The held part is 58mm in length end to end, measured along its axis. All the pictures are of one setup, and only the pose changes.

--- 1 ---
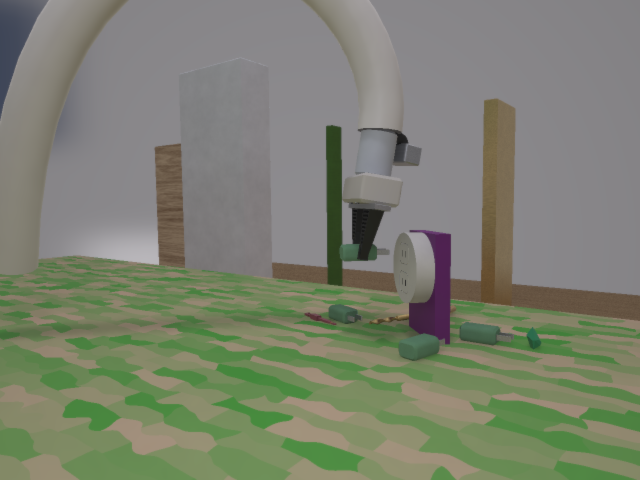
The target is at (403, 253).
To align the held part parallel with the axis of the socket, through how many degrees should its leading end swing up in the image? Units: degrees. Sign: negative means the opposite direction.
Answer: 0
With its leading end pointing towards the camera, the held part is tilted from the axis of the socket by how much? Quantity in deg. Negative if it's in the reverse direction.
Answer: 0
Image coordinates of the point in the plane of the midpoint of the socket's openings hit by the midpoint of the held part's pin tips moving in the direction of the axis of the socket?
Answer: (402, 251)

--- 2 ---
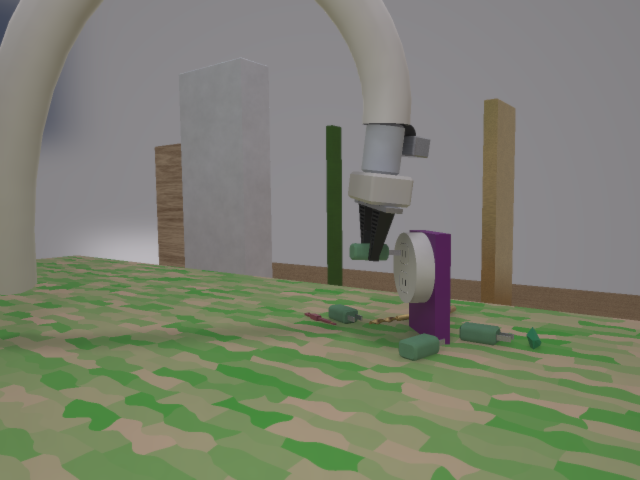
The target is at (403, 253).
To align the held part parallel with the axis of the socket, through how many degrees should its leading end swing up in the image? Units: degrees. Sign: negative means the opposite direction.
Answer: 3
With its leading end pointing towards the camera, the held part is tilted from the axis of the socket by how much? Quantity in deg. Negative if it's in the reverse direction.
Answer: -3
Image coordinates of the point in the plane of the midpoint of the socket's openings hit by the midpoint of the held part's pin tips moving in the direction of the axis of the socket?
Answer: (407, 252)

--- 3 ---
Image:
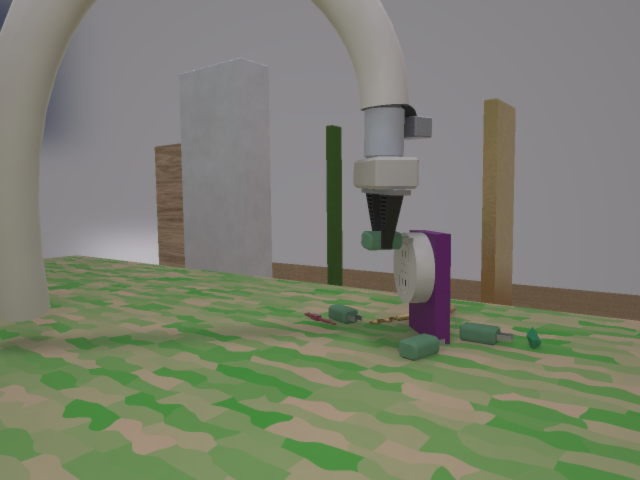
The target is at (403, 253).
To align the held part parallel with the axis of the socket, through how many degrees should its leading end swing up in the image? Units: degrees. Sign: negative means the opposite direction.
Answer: 0
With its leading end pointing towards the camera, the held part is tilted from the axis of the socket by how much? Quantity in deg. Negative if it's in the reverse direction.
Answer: -11
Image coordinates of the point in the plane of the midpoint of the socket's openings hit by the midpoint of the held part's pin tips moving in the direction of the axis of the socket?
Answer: (411, 239)

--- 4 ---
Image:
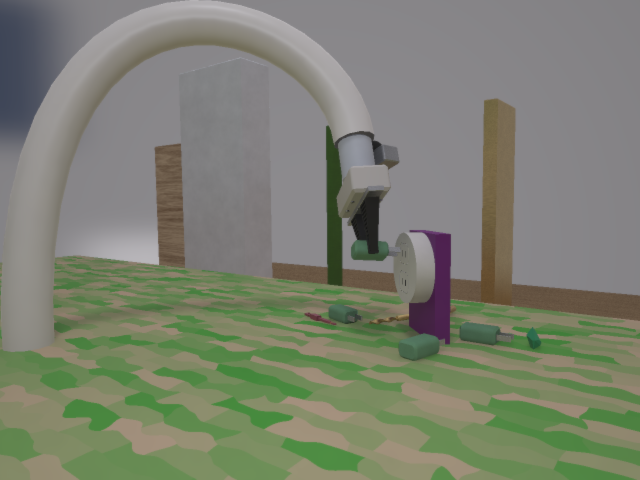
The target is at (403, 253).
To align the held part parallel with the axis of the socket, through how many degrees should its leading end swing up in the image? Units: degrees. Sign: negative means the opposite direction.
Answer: 4
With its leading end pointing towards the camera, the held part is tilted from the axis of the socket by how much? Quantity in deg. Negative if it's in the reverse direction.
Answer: -1
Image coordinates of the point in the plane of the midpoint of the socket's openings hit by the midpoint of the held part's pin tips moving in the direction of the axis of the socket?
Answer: (402, 251)

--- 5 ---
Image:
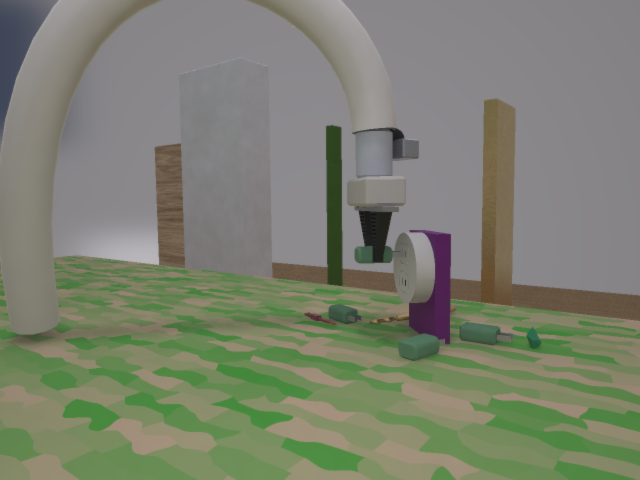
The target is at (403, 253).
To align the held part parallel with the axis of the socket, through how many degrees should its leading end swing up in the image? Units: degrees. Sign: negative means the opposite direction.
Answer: 0
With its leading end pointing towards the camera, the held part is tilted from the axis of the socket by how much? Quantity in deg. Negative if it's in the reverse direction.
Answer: 0
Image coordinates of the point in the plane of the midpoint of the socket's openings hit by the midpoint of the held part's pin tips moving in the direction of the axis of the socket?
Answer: (403, 253)
